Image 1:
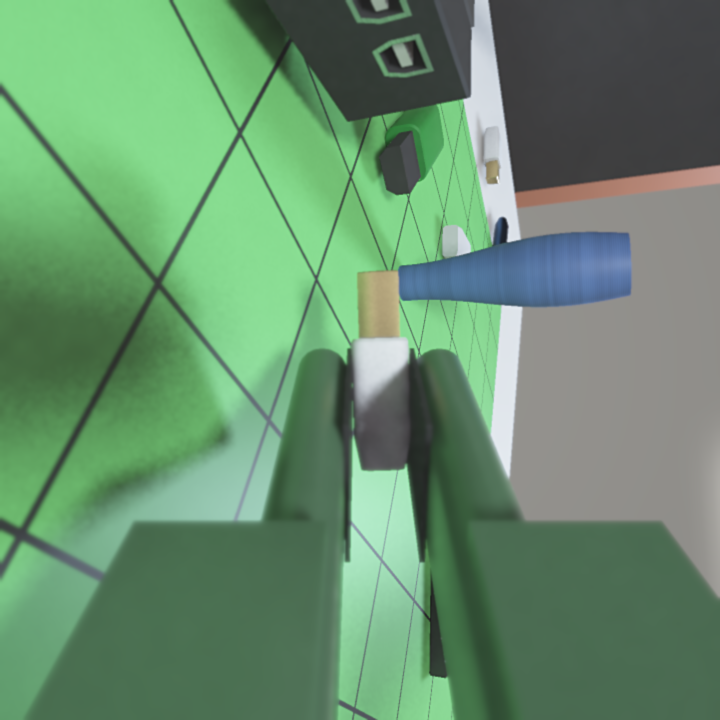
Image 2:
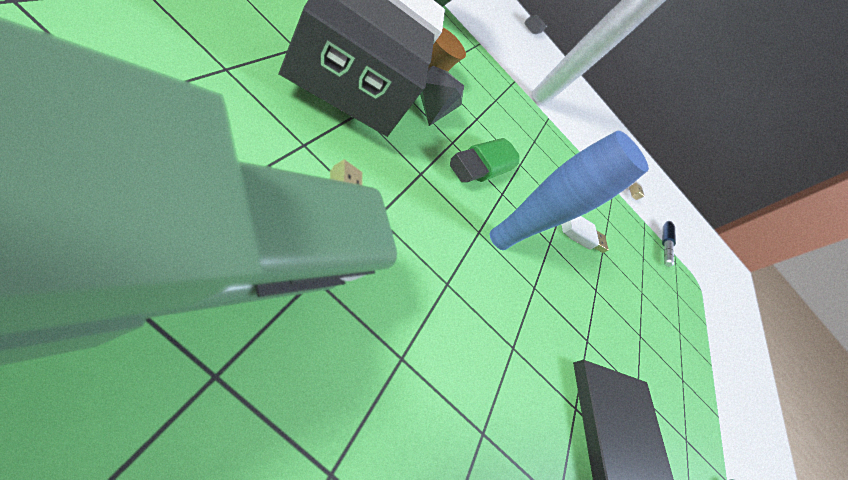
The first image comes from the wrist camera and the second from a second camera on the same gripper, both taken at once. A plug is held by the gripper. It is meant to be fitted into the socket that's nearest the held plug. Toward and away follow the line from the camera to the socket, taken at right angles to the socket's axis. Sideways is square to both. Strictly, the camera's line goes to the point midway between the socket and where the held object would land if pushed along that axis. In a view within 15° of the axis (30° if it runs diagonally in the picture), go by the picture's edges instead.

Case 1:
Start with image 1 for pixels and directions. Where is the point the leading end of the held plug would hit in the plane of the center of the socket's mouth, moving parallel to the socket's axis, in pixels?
(385, 62)
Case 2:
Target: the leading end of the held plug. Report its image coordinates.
(376, 273)
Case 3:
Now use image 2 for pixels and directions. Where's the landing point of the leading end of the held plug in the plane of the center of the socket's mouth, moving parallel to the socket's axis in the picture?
(368, 90)
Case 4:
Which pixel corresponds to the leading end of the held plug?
(344, 170)
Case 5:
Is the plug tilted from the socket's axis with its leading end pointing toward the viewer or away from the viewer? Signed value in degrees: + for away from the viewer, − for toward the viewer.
-4
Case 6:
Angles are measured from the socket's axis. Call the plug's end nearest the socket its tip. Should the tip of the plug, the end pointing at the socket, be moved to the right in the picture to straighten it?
Yes
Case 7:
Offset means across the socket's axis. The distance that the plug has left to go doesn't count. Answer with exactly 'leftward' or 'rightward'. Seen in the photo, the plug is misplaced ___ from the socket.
leftward
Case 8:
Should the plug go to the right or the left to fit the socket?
It should go to the right.
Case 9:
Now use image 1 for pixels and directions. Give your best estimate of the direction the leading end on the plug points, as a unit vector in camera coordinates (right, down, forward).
[-0.03, -1.00, -0.01]
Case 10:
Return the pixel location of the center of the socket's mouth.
(402, 58)
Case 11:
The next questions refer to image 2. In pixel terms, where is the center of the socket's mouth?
(373, 83)
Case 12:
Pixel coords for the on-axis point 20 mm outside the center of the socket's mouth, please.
(363, 116)
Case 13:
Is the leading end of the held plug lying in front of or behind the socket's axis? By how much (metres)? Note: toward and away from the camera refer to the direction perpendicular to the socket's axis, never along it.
0.003 m behind
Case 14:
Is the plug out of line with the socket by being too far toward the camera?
No
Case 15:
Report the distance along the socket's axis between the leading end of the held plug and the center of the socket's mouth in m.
0.044 m
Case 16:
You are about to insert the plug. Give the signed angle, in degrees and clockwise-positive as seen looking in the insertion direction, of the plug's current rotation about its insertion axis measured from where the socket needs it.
+22°
